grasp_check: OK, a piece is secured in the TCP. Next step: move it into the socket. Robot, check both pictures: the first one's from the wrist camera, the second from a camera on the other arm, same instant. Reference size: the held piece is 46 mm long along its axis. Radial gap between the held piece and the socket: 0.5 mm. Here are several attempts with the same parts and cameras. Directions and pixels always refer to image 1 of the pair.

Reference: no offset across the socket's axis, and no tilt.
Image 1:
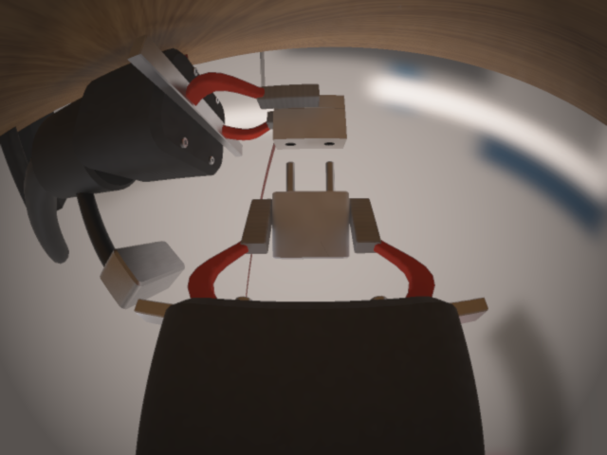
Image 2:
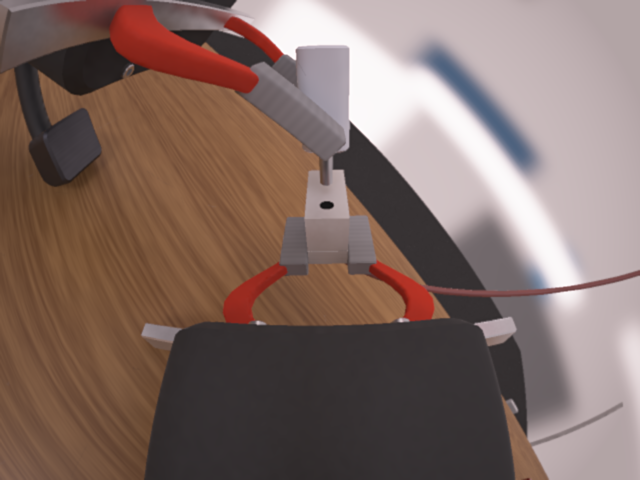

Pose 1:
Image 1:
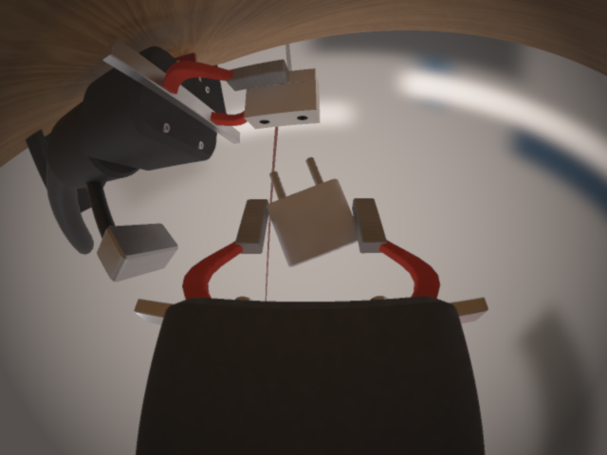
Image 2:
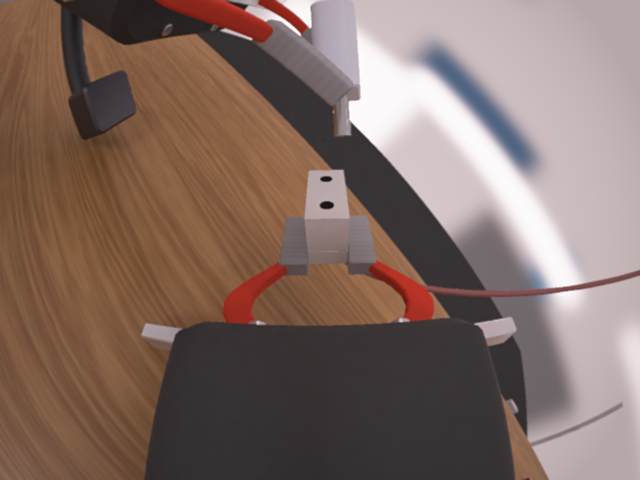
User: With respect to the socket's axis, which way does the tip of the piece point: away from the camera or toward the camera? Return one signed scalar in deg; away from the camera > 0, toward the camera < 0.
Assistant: +6
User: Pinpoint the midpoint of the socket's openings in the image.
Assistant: (283, 119)
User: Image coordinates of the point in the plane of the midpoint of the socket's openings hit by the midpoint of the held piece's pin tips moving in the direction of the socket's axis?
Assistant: (291, 124)

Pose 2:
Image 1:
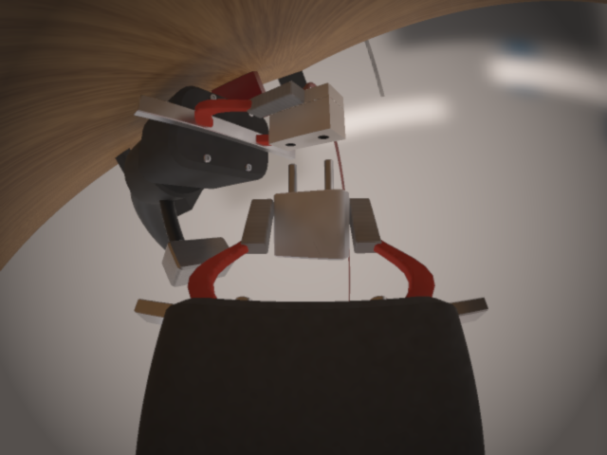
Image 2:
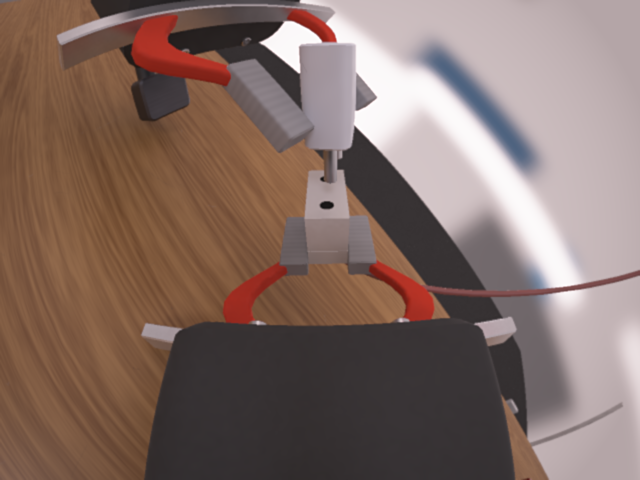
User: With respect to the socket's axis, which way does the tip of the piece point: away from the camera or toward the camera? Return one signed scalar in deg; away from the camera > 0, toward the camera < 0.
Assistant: 0
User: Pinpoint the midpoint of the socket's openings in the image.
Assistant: (306, 141)
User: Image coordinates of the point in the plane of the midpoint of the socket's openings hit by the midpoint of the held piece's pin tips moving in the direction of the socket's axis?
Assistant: (309, 142)
